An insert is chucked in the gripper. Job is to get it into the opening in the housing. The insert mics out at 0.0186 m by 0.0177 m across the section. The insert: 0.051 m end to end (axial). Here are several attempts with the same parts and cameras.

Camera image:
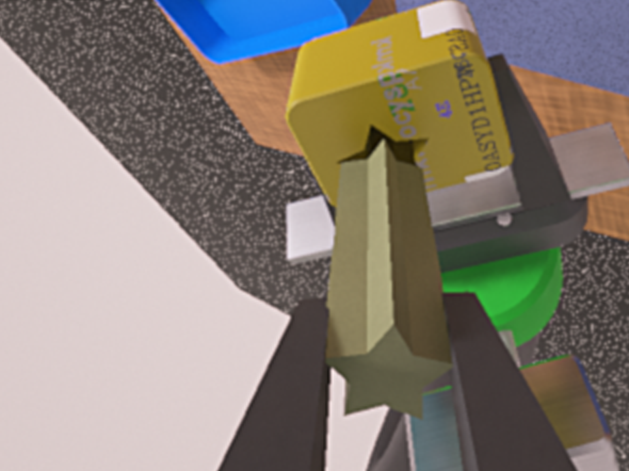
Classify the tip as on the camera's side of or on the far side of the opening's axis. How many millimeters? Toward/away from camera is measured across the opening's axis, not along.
camera's side, 1 mm
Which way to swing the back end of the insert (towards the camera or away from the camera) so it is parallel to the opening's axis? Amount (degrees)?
away, 12°
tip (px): [380, 176]

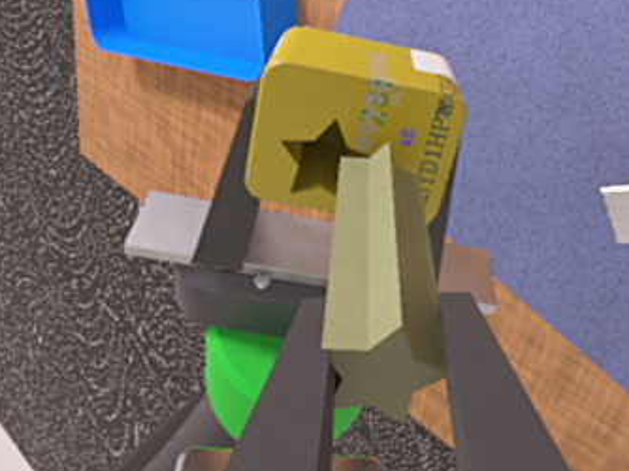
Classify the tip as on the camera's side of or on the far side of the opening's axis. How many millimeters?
far side, 1 mm
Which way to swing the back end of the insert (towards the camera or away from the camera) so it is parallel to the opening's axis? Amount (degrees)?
0°
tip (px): [376, 178]

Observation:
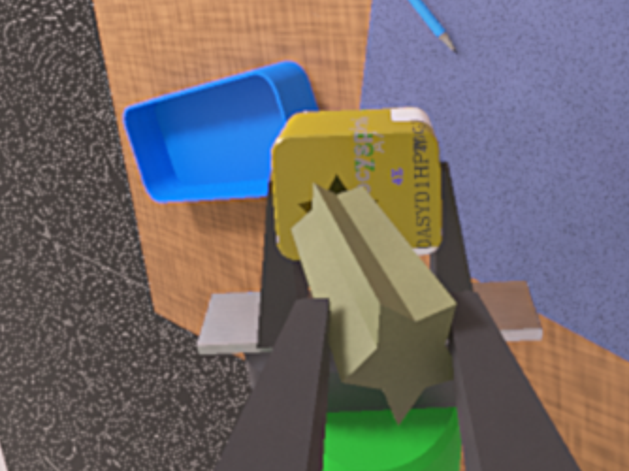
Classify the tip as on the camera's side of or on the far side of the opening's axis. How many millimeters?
camera's side, 12 mm
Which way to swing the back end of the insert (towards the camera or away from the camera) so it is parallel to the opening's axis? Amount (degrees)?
away, 5°
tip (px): [333, 217]

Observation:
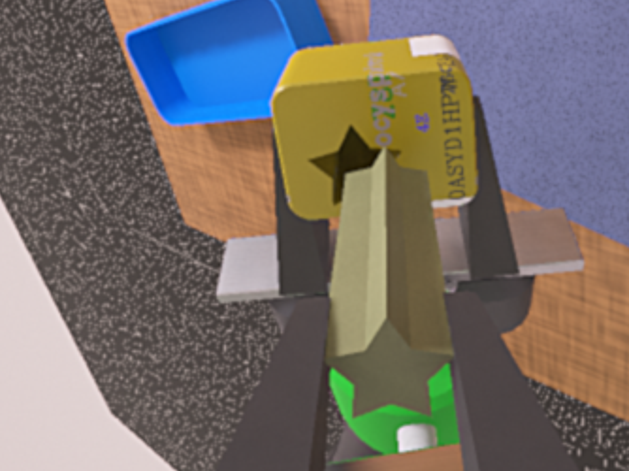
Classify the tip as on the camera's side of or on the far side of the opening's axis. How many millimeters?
0 mm
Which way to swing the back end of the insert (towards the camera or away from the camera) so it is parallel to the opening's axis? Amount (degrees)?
away, 2°
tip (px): [387, 184]

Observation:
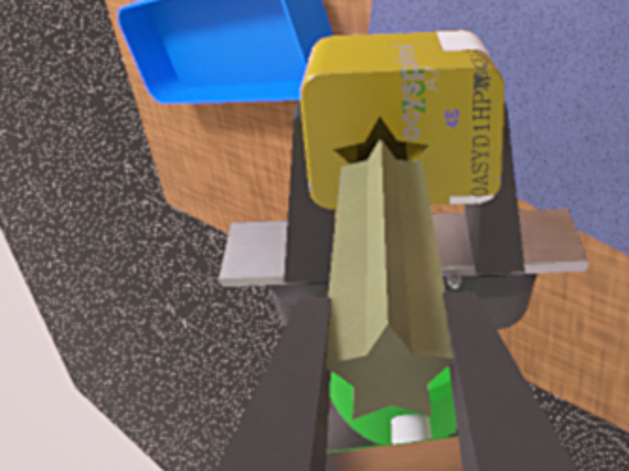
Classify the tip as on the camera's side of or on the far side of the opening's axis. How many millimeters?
0 mm
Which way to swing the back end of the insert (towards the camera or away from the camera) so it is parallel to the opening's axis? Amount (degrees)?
0°
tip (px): [382, 176]

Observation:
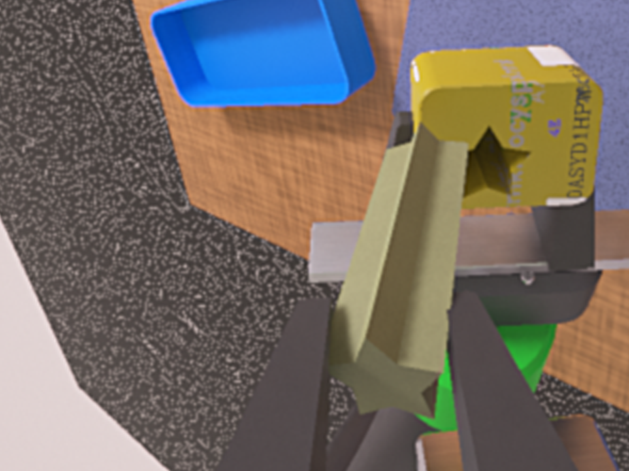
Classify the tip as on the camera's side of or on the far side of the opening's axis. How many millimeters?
camera's side, 19 mm
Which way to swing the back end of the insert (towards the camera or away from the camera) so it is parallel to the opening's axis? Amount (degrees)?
towards, 4°
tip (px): [429, 157]
